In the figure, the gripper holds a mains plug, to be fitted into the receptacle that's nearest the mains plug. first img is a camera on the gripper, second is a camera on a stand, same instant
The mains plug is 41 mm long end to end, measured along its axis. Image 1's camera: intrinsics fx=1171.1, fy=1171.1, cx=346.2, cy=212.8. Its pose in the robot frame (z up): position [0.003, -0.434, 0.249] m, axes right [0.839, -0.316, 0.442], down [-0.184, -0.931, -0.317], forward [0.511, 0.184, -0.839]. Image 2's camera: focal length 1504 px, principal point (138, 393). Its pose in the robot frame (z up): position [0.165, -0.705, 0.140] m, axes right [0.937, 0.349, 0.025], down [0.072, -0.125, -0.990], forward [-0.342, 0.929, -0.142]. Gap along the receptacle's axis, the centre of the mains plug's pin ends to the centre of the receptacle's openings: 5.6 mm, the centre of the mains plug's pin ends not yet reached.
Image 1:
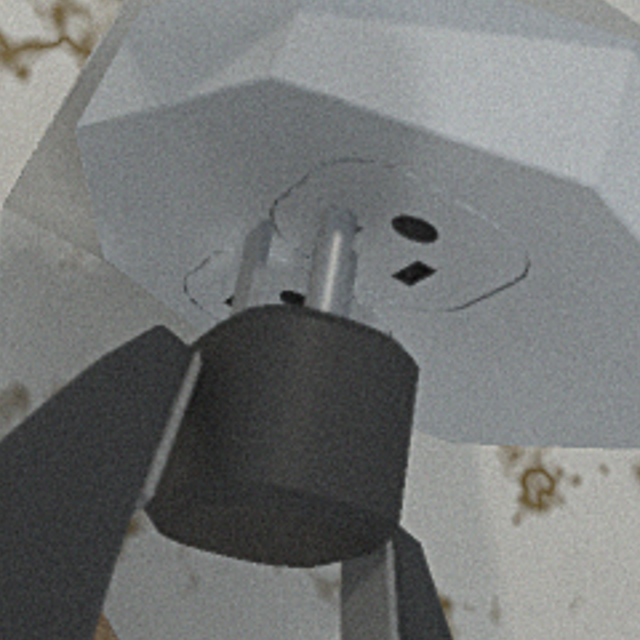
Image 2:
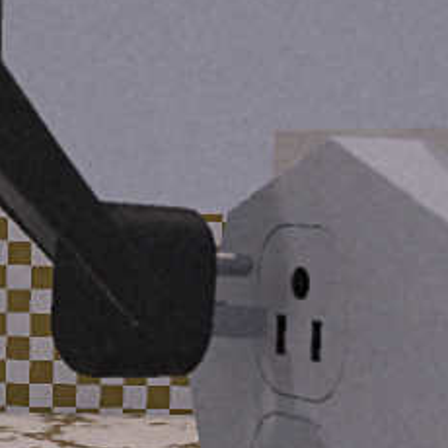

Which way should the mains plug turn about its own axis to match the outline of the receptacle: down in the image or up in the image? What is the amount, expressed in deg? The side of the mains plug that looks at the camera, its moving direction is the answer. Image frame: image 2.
0 degrees
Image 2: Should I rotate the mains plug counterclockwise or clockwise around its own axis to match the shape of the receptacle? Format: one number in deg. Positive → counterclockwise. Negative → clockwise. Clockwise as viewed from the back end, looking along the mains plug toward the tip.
0
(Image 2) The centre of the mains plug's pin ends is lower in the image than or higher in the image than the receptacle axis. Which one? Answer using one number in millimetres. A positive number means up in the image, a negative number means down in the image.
4.0
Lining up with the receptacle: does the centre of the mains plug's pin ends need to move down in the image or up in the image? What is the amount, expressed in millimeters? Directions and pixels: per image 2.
down, 4.0 mm
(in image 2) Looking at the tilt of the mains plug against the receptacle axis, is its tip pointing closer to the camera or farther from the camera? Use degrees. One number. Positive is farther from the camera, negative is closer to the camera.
10
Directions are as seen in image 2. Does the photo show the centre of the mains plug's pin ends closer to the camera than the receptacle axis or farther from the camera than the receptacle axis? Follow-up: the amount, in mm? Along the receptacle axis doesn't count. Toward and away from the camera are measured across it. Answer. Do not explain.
farther, 11.3 mm
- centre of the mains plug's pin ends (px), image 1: (319, 229)
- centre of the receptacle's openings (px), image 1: (394, 242)
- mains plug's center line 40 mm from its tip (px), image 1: (265, 530)
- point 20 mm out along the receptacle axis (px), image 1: (347, 368)
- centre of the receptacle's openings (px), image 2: (299, 312)
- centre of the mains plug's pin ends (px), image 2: (245, 294)
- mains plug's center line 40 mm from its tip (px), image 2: (89, 289)
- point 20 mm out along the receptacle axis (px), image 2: (213, 314)
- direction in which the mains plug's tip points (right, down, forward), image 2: [0.79, -0.02, 0.62]
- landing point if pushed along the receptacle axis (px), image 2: (268, 293)
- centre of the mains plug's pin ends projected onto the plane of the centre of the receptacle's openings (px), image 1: (333, 194)
